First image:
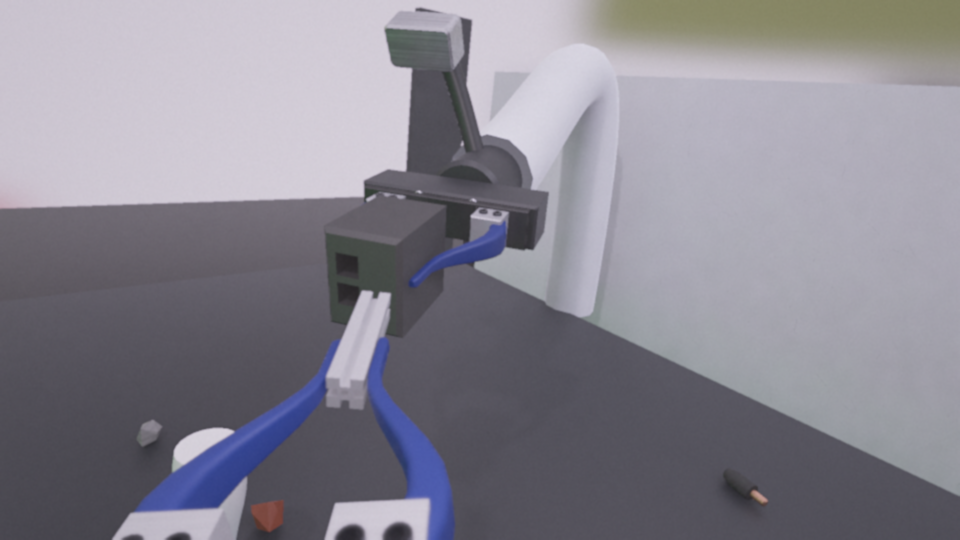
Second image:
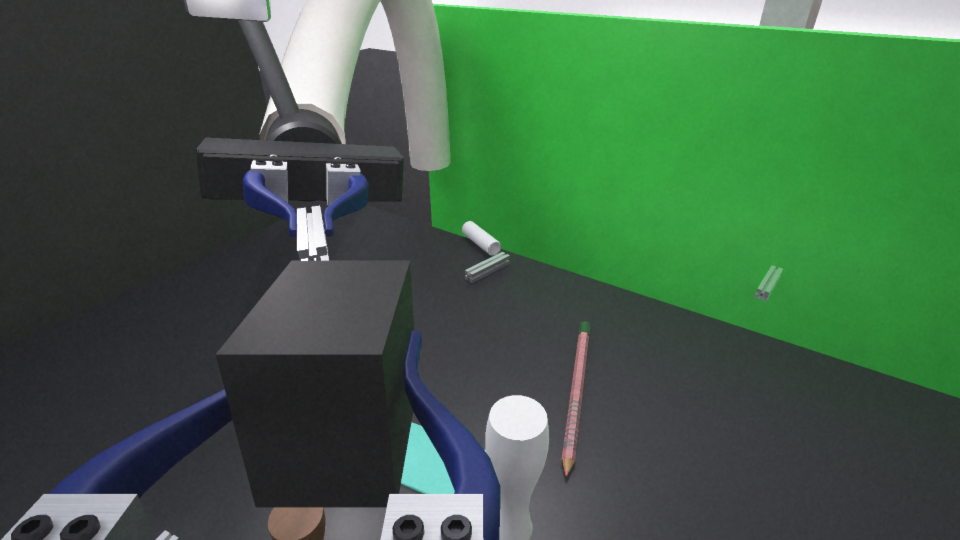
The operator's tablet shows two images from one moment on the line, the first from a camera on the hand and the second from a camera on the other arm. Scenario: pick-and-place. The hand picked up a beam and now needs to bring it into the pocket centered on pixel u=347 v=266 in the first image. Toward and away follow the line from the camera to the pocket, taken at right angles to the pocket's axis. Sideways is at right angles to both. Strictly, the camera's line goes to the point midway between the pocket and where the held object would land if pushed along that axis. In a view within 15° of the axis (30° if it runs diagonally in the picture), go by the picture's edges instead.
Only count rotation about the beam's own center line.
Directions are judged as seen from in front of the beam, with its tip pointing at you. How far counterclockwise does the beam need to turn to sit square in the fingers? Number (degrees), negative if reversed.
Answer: -9
